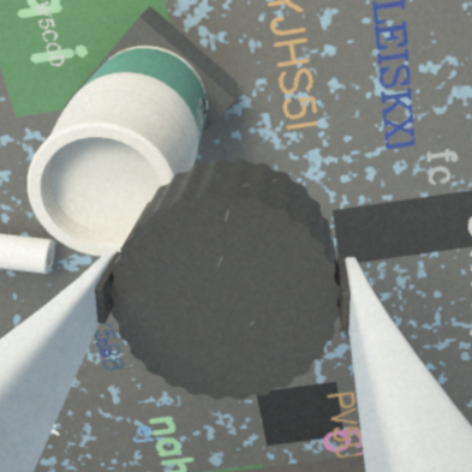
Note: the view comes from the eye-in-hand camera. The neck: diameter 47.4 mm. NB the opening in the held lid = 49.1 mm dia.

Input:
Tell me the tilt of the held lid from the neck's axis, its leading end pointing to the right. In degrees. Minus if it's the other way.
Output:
4
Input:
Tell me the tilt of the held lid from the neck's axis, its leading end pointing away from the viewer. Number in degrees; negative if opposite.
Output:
4
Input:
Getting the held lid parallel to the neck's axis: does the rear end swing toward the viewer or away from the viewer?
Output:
away
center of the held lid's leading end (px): (234, 253)
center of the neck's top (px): (101, 193)
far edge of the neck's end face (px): (86, 253)
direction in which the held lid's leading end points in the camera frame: [0.04, -0.30, 0.95]
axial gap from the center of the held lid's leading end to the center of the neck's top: 35.2 mm
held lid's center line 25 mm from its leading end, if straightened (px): (230, 308)
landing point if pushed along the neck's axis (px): (238, 197)
